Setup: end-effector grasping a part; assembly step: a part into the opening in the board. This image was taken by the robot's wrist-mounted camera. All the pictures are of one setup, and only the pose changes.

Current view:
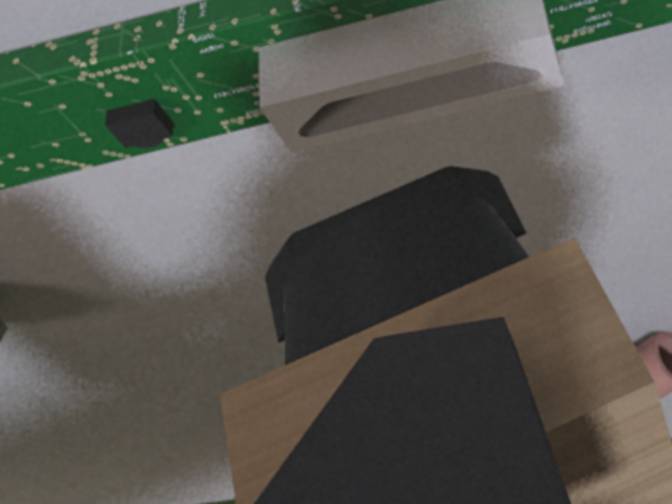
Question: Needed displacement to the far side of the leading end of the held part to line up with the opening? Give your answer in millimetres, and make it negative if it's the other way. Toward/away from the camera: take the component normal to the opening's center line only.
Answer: -2
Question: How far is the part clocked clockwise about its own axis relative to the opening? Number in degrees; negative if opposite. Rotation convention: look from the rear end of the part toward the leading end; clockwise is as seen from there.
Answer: +0.5
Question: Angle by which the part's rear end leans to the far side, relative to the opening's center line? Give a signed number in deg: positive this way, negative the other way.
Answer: -16.3
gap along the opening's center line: 17 mm

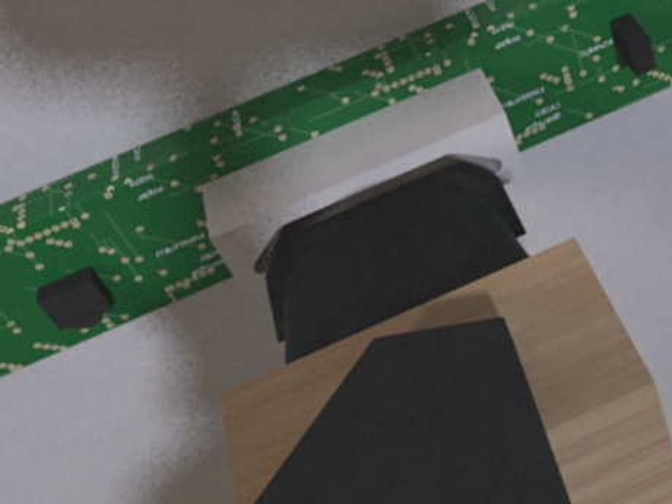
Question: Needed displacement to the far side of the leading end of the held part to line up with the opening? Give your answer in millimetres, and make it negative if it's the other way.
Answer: 0
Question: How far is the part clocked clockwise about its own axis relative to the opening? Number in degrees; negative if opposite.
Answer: 0.0
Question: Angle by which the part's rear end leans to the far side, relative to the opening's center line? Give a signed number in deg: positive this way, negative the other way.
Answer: 0.0
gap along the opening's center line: 1 mm

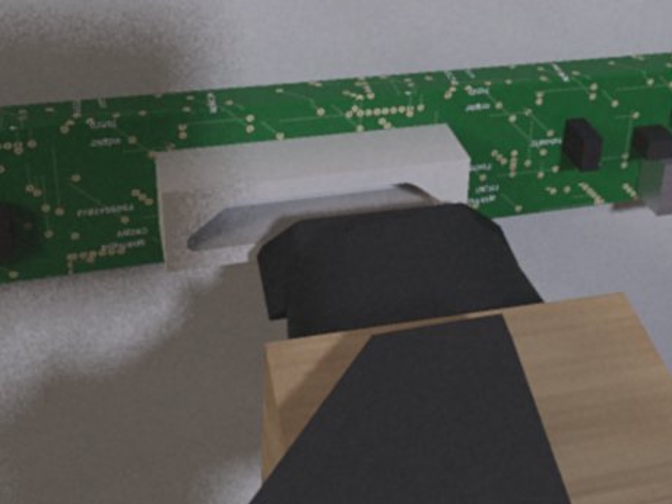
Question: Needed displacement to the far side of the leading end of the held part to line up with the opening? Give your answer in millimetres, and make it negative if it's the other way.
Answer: -3
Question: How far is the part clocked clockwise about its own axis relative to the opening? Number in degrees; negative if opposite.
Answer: +0.2
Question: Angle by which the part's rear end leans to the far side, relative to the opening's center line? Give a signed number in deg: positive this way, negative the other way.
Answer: +7.7
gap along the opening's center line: 4 mm

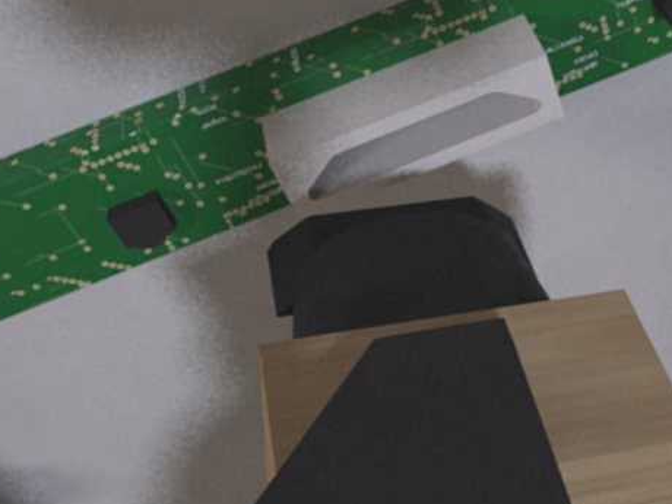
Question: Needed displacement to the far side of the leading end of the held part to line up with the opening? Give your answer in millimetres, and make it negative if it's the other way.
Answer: -2
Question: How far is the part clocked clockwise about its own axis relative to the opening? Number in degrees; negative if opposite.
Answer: +20.3
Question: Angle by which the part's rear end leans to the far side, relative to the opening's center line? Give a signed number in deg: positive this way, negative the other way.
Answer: 0.0
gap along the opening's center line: 12 mm

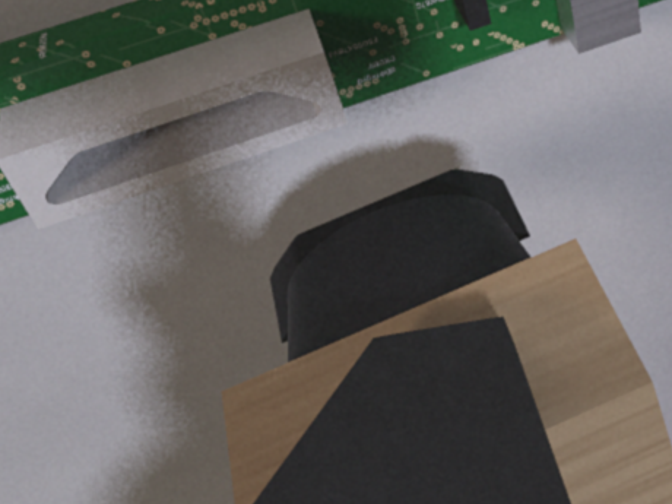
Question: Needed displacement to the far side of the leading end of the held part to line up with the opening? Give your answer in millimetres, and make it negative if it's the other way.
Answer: -14
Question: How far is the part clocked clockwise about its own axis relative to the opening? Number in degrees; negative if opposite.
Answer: -5.4
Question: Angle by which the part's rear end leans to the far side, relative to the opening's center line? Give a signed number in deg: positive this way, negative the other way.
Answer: -0.9
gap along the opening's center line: 8 mm

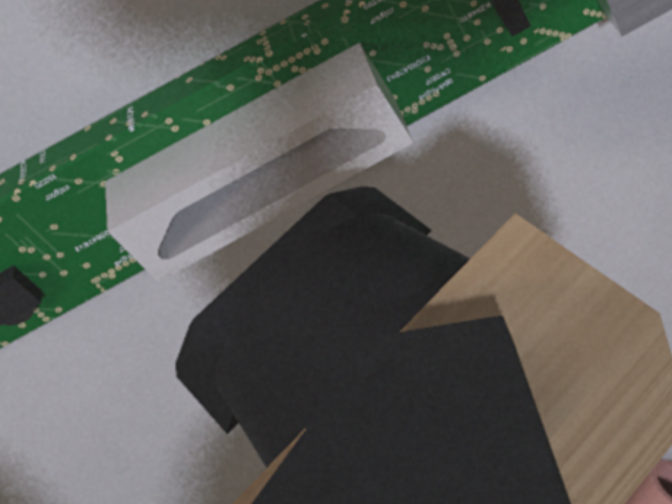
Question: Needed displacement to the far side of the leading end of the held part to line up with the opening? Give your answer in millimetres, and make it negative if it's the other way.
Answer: +1
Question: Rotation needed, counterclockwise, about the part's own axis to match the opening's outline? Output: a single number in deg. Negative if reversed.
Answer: +2.9
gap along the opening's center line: 17 mm
